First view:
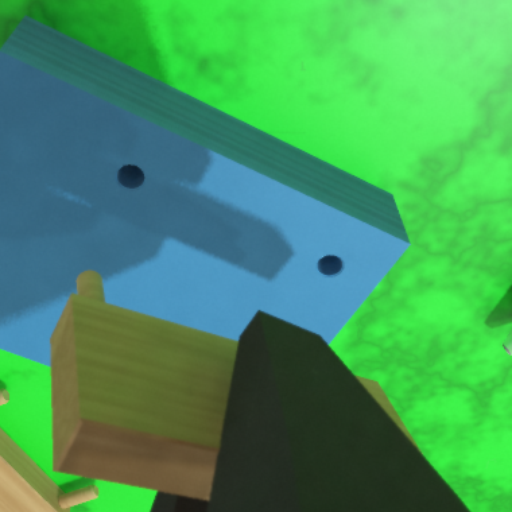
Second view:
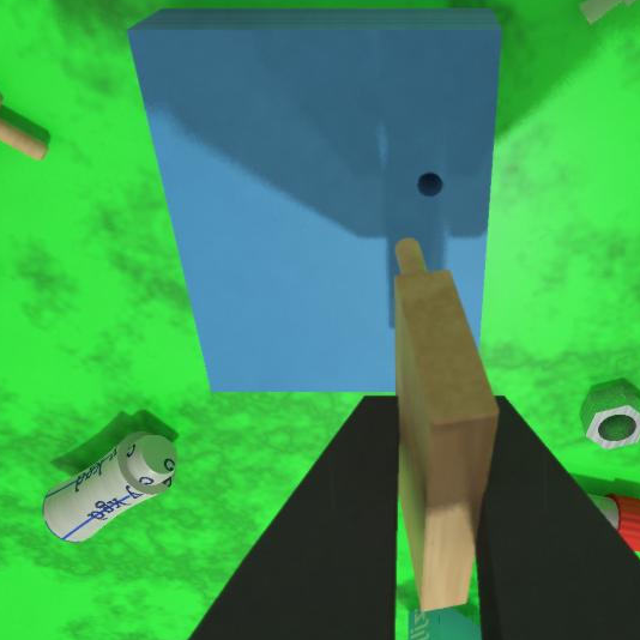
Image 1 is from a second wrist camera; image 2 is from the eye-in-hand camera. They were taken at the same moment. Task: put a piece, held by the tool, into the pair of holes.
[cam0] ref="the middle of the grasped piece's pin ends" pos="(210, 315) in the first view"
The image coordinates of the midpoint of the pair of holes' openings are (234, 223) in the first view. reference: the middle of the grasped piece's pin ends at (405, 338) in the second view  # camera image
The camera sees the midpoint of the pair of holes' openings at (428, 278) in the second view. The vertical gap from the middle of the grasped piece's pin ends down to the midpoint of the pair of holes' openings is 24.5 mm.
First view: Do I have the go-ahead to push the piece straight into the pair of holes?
No. Swing the piece's rear end 13° to the left and 6° further from the camera, pivoting on its leading end. Shift the piece 4 mm to the right and 3 mm nearer to the camera. Then slide it straight in.
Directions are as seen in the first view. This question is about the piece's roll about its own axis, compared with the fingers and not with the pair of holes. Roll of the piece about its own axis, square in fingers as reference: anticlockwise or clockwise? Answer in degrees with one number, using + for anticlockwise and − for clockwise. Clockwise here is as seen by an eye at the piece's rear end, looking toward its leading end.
-1
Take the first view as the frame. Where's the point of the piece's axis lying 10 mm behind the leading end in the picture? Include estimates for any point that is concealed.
(223, 350)
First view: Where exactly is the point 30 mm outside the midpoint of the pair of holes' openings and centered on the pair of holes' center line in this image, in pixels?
(235, 322)
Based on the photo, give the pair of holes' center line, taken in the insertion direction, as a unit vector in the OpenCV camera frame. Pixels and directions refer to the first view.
[0.00, -0.55, 0.83]
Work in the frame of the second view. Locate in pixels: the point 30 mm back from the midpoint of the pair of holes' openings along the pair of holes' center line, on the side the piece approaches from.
(431, 366)
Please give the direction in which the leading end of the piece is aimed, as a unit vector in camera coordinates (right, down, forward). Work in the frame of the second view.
[-0.19, -0.67, 0.72]
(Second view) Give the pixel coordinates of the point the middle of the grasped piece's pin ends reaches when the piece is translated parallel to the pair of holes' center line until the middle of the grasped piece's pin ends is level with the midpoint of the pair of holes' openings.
(407, 270)
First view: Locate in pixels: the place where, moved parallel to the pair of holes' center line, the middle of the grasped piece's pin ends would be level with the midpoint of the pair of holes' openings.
(213, 237)
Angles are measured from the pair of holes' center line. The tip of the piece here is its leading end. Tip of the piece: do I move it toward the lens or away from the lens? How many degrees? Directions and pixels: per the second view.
Away from the lens, 9°
